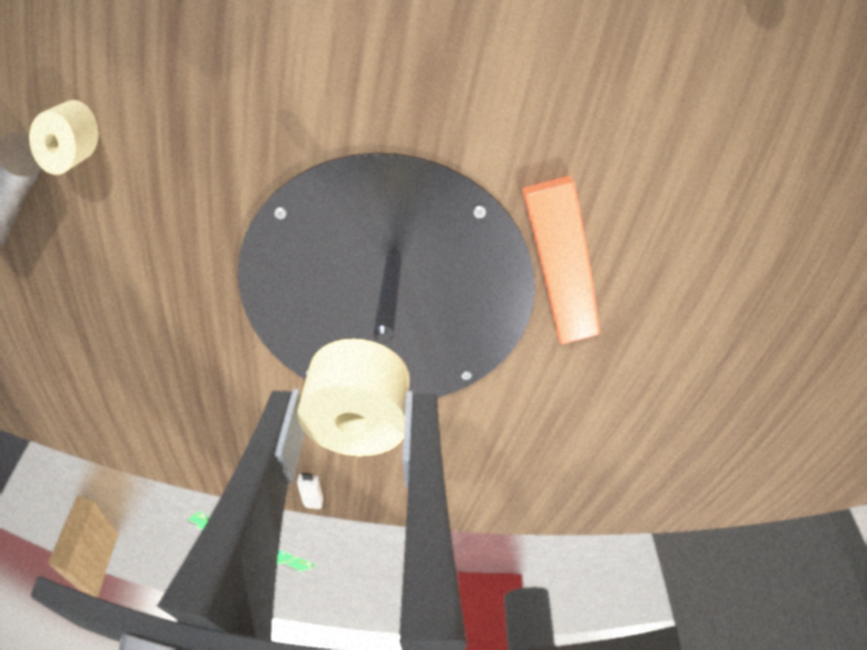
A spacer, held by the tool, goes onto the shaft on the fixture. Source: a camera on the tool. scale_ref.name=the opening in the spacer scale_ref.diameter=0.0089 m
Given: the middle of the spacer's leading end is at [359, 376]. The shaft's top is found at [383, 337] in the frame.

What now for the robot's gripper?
Shift the spacer 5.4 mm right and 3.7 mm farther from the camera. Then push it straight on.
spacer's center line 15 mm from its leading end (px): [352, 417]
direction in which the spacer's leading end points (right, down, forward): [0.00, -0.62, 0.78]
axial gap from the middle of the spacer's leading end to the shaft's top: 22.7 mm
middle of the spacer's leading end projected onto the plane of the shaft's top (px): [367, 326]
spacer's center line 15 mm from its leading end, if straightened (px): [352, 417]
